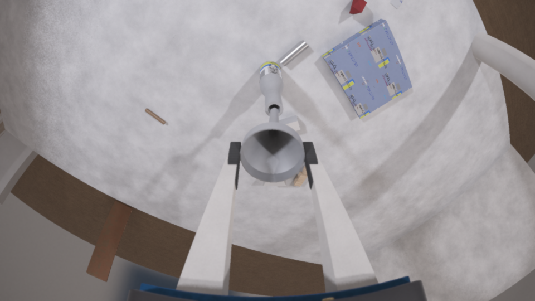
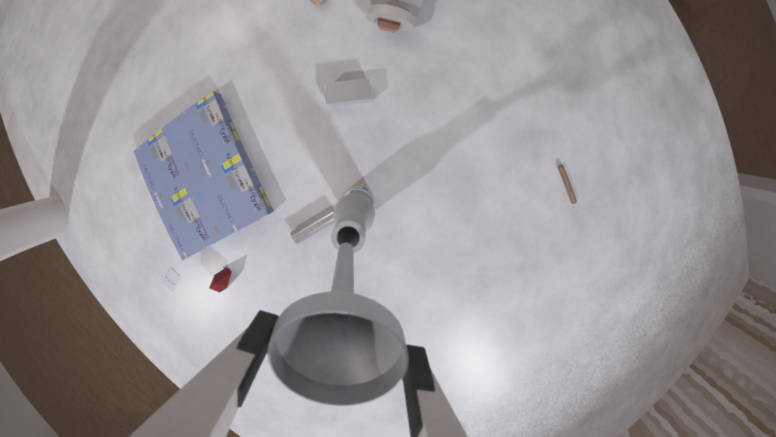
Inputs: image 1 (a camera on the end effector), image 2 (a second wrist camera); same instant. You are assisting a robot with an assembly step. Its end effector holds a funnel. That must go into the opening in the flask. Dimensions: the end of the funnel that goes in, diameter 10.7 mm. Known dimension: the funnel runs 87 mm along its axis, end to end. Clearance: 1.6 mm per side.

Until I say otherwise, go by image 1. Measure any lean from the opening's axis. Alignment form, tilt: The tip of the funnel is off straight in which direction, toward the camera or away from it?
The tip is off straight by 8° away from the camera.
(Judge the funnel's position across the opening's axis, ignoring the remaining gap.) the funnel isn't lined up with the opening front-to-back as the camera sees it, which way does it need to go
back, away from the camera
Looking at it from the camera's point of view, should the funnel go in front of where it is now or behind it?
behind
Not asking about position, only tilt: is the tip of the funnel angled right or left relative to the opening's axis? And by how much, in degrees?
Right, 3°
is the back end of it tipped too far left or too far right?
left
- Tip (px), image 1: (274, 111)
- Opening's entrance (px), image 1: (274, 109)
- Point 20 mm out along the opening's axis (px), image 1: (275, 119)
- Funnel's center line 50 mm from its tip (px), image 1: (273, 133)
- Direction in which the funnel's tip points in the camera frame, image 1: [0.07, -0.54, 0.84]
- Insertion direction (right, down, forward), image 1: [0.00, -0.65, 0.76]
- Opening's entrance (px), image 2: (348, 237)
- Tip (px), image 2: (346, 249)
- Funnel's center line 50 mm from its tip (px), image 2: (341, 301)
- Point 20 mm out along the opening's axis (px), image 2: (345, 247)
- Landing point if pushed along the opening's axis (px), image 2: (347, 243)
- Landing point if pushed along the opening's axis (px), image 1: (273, 106)
